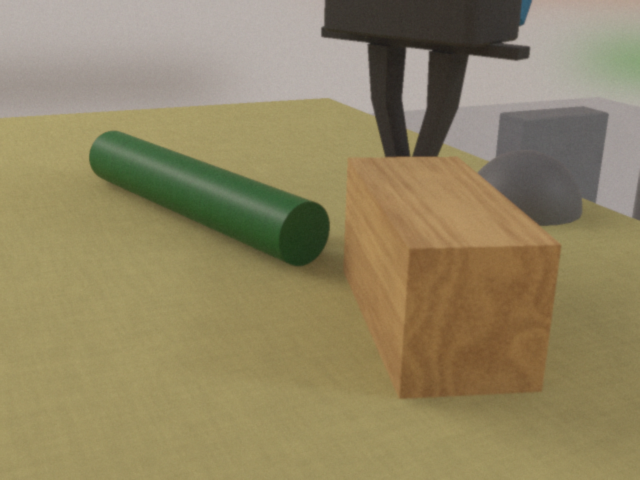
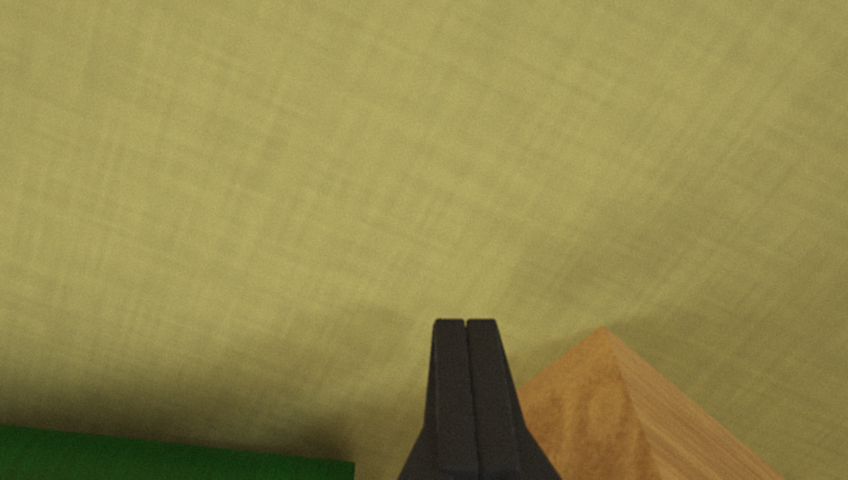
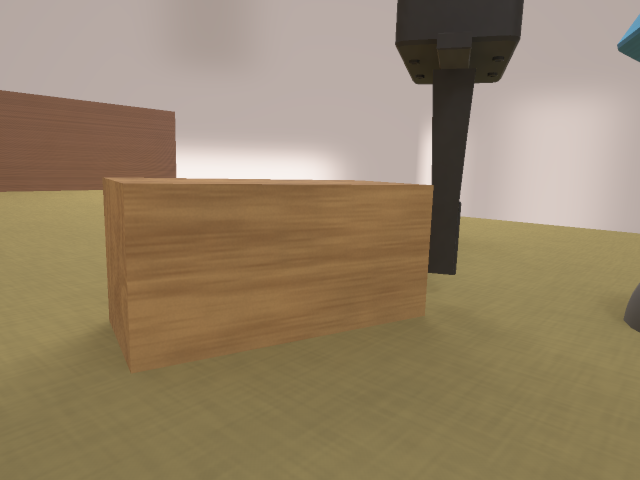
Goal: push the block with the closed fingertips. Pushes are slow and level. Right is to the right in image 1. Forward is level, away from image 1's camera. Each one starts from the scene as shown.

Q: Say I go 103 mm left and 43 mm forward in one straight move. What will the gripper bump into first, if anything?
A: The rod

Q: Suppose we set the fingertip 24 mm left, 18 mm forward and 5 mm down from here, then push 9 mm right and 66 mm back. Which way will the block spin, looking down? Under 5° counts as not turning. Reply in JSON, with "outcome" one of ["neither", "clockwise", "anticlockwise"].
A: {"outcome": "neither"}

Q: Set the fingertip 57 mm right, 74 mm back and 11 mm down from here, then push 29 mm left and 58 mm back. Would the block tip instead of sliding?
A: No
